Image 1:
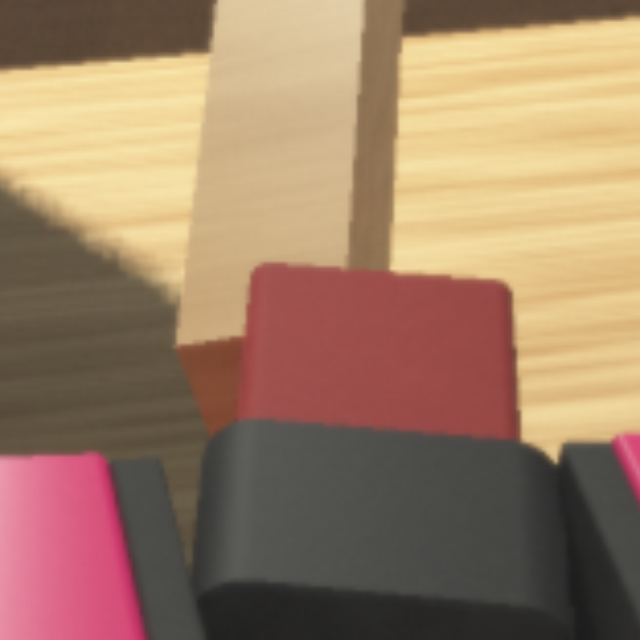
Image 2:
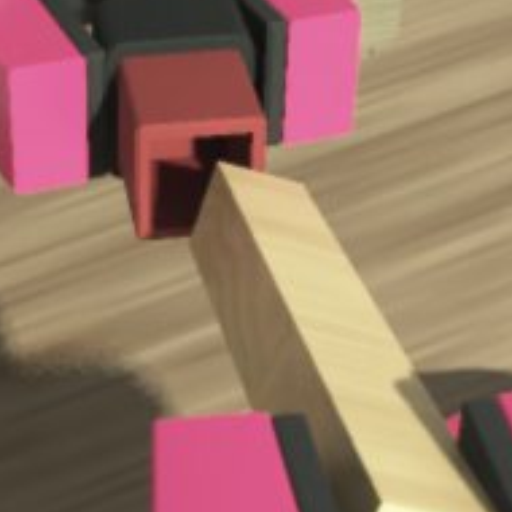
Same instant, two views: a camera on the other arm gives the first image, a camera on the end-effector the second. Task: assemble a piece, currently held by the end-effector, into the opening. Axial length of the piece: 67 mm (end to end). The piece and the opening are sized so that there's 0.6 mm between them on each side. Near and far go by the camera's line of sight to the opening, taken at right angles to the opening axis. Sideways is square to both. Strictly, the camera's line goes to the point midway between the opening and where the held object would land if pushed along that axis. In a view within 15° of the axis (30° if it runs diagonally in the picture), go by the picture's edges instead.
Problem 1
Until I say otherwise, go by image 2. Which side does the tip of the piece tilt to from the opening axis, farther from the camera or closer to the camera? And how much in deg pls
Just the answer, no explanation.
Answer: 10° farther
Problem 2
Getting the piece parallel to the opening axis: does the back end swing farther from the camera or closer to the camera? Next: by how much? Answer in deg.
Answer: 10° farther
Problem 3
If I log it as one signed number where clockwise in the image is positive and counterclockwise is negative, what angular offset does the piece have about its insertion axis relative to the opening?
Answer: 19°
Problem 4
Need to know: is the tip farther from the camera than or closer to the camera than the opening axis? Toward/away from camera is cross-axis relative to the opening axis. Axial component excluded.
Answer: Farther
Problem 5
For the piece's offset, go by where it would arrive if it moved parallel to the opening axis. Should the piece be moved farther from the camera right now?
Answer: No
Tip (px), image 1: (279, 392)
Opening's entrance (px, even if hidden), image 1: (367, 372)
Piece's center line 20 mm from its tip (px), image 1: (300, 138)
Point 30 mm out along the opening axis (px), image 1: (370, 81)
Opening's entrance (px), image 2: (200, 182)
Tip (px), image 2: (245, 214)
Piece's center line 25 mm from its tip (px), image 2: (293, 314)
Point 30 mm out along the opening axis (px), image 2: (254, 358)
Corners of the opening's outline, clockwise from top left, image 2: (150, 140), (253, 132), (249, 222), (149, 230)
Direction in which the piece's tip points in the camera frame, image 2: [-0.02, -0.47, 0.88]
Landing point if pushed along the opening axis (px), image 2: (241, 205)
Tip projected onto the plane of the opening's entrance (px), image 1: (278, 412)
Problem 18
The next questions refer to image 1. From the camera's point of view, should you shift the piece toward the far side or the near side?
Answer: The near side
